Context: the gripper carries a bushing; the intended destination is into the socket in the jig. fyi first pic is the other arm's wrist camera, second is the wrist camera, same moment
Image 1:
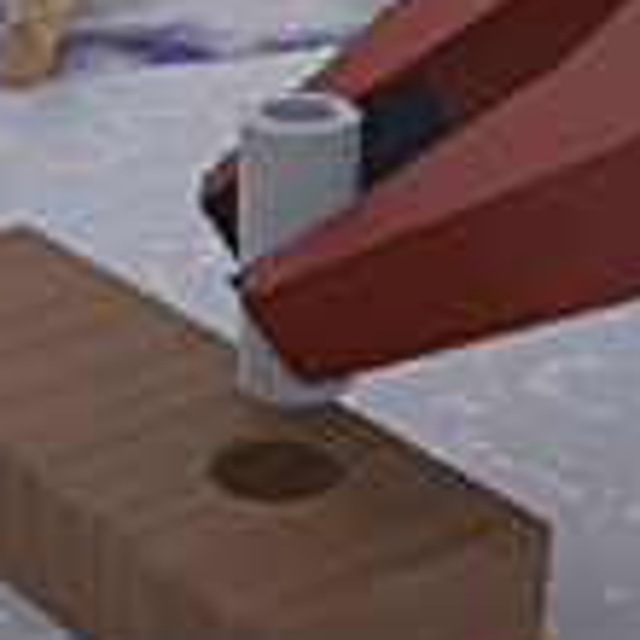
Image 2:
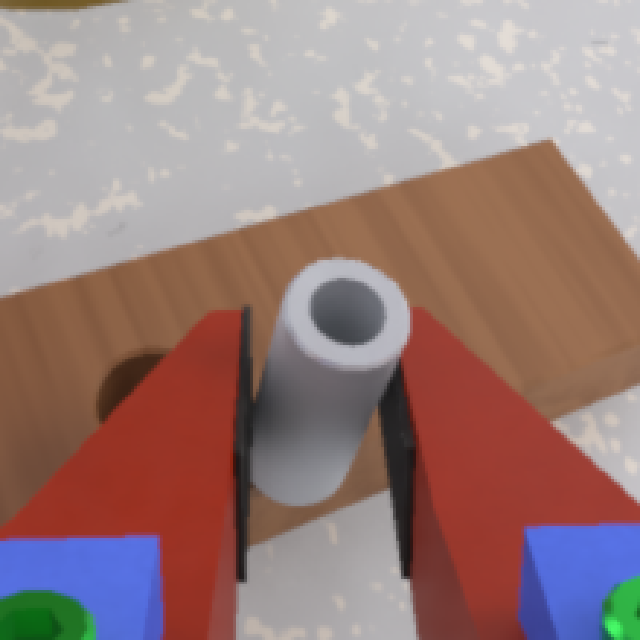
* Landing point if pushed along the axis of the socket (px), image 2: [294, 457]
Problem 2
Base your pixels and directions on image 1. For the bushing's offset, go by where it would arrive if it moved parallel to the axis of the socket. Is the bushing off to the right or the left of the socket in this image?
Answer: The right
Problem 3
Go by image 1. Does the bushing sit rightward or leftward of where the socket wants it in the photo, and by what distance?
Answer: Rightward, 1.6 mm
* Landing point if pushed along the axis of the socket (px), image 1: [295, 387]
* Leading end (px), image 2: [295, 453]
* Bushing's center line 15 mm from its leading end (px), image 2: [325, 373]
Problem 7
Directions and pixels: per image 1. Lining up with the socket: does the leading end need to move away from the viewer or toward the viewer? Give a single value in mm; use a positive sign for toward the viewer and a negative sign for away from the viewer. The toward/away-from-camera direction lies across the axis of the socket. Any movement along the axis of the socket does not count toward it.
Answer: 14.2
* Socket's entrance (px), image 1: [276, 466]
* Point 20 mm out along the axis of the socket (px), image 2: [172, 284]
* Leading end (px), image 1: [296, 378]
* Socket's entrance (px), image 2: [154, 401]
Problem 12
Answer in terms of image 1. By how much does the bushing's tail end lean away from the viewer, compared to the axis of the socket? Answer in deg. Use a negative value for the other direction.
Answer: 0.0
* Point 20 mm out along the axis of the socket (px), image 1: [277, 240]
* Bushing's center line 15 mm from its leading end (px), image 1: [297, 220]
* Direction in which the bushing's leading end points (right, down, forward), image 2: [-0.19, 0.64, 0.74]
